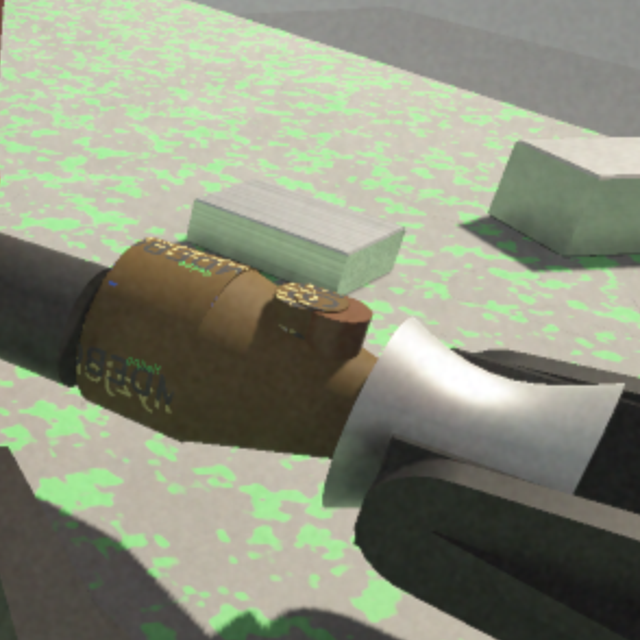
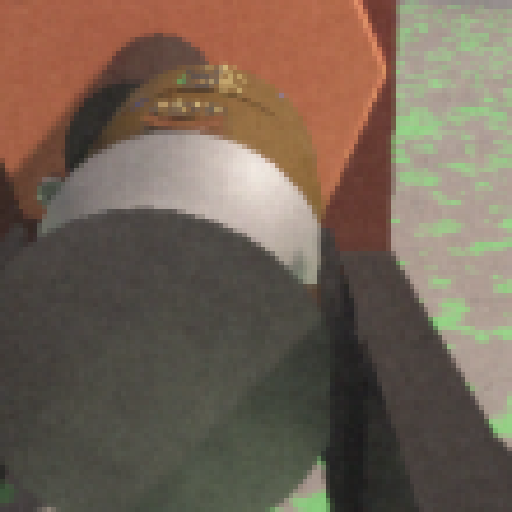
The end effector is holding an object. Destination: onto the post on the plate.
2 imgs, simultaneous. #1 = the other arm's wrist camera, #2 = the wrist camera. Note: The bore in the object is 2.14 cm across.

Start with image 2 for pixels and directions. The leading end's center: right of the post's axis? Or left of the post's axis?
Right
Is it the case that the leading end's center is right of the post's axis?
Yes
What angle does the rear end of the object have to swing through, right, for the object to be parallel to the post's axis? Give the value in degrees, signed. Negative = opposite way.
3
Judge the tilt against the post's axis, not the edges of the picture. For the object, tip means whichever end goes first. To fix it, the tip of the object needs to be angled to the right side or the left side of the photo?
It needs to be angled to the left side.
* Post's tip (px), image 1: (91, 328)
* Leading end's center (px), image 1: (123, 321)
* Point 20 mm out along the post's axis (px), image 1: (212, 373)
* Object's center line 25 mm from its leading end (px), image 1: (270, 377)
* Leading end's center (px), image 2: (208, 171)
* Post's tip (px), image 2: (137, 153)
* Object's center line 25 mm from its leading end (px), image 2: (192, 231)
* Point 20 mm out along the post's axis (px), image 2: (122, 197)
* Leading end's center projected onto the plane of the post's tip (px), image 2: (208, 169)
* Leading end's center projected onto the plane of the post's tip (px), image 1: (117, 319)
